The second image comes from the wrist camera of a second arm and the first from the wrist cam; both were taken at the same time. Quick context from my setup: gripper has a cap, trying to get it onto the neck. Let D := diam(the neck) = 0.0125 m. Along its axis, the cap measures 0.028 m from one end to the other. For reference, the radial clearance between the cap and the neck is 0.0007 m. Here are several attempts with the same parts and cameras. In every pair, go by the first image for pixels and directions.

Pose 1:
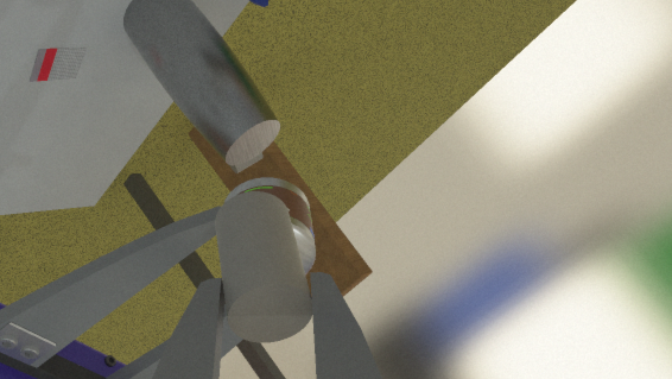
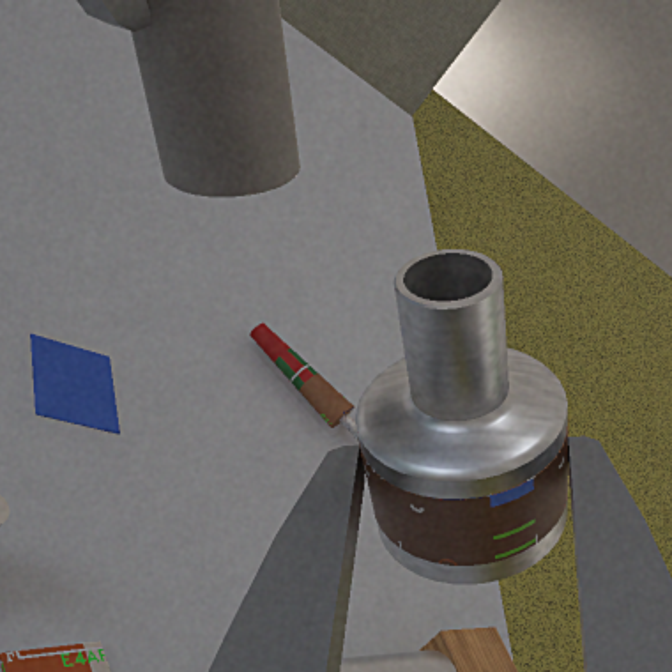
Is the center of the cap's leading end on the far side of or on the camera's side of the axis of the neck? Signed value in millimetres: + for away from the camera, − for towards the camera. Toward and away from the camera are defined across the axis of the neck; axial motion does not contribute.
-33.6

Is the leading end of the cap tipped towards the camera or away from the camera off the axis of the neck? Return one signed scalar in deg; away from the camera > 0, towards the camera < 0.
+0.4
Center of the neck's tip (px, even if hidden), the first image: (272, 306)

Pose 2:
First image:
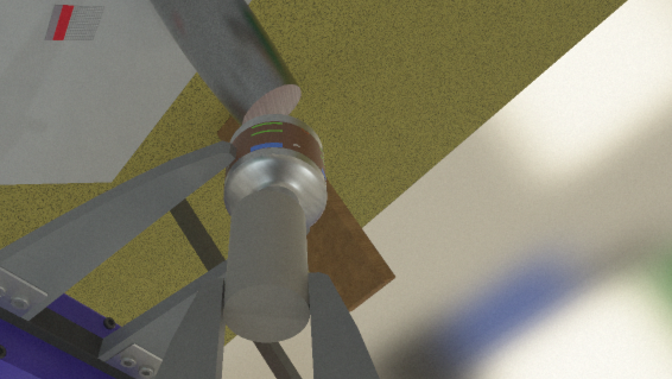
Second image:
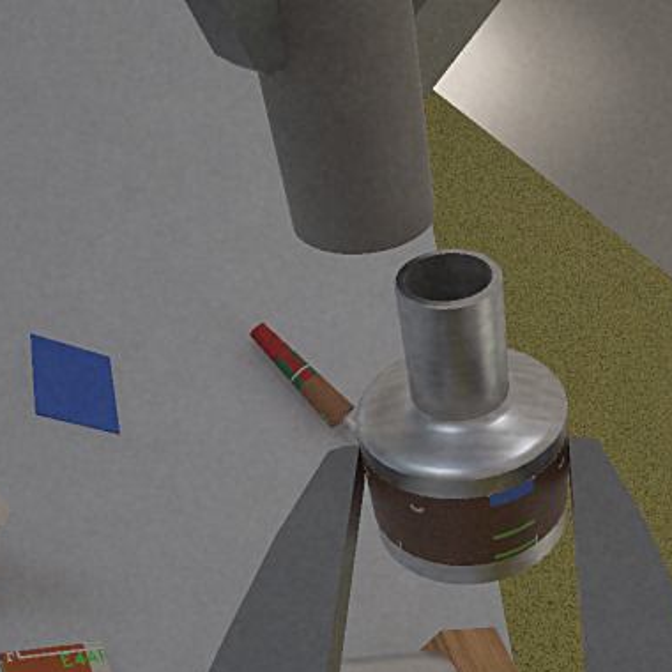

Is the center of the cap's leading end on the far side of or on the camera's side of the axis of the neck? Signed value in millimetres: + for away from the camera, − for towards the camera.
-11.8

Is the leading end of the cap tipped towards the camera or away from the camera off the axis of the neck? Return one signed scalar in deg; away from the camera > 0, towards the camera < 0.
0.0
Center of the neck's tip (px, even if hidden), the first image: (275, 248)

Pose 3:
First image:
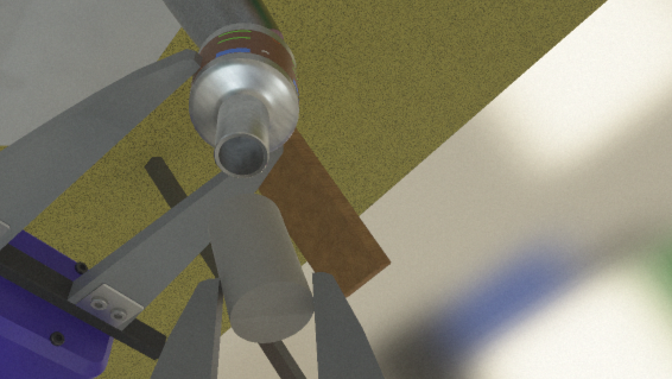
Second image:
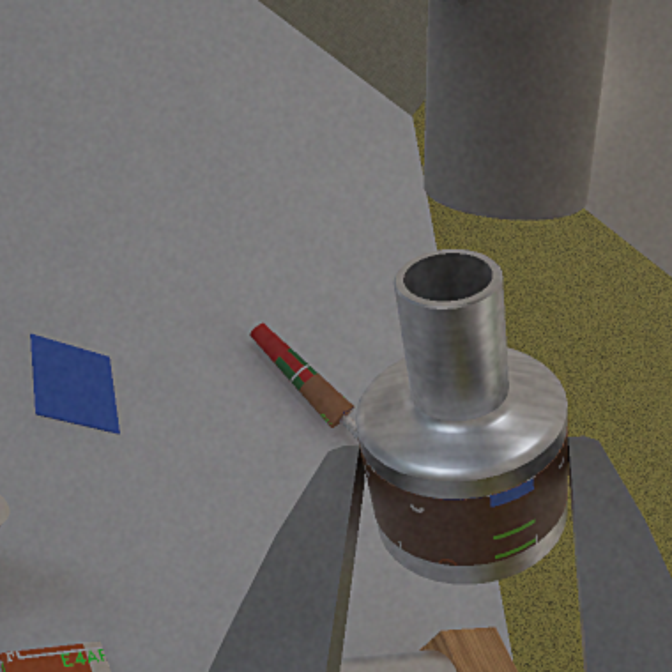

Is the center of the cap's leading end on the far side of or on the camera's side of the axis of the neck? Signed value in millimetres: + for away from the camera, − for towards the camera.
+8.9

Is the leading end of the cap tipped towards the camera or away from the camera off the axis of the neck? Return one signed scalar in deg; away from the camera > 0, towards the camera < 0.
+3.6
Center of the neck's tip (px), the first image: (241, 156)

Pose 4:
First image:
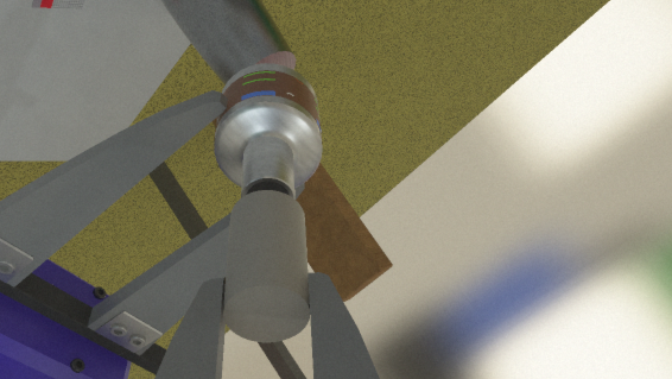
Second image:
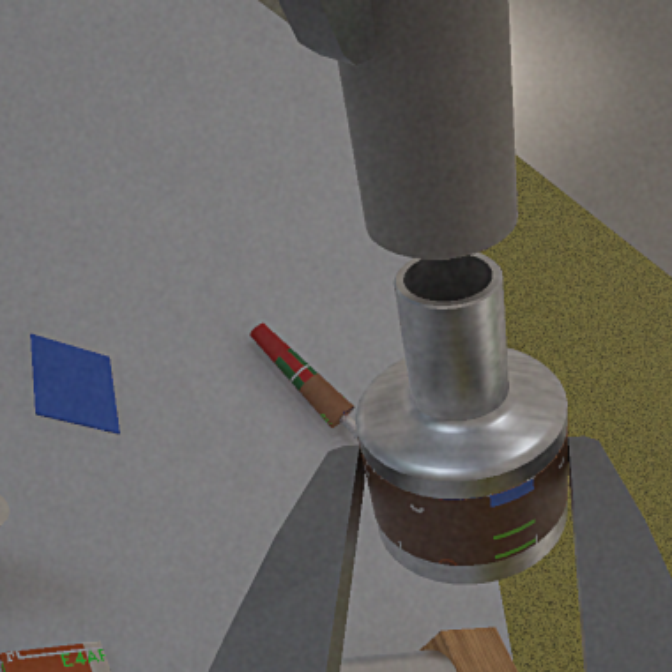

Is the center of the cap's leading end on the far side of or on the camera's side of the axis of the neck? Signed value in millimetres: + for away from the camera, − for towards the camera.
0.0

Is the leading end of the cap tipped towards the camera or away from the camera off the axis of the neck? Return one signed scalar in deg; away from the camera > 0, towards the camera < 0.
0.0
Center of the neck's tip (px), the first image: (268, 199)

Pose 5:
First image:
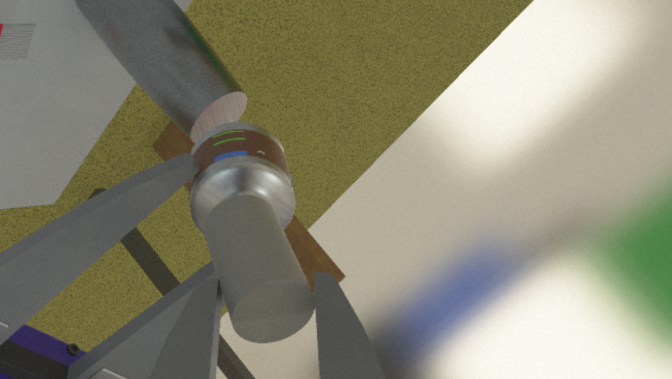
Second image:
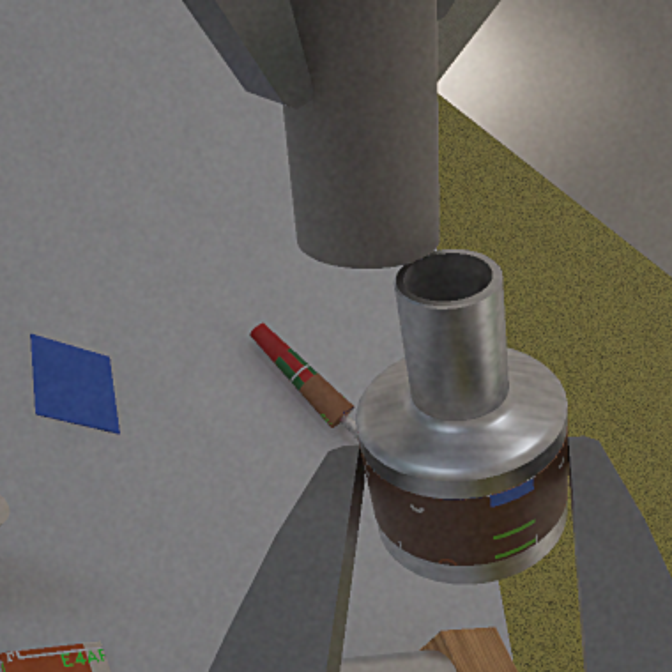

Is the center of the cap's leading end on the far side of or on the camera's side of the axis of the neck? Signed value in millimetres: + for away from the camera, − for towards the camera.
-11.1

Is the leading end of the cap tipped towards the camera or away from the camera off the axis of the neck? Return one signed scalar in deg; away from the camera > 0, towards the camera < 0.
+1.6
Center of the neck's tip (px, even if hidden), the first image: (250, 257)
